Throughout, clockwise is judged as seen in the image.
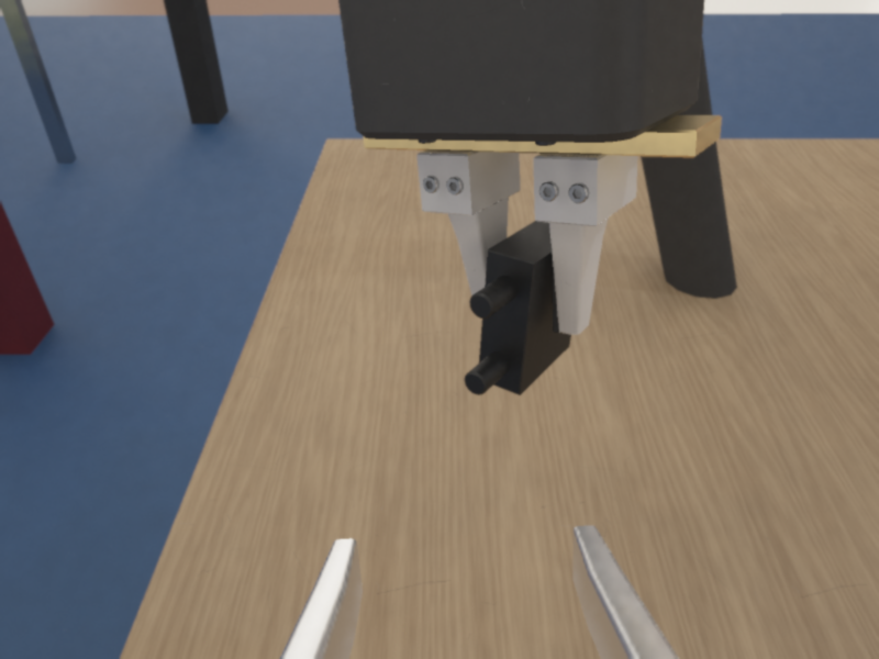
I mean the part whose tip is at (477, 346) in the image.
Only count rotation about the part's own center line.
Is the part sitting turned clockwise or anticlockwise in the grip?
clockwise
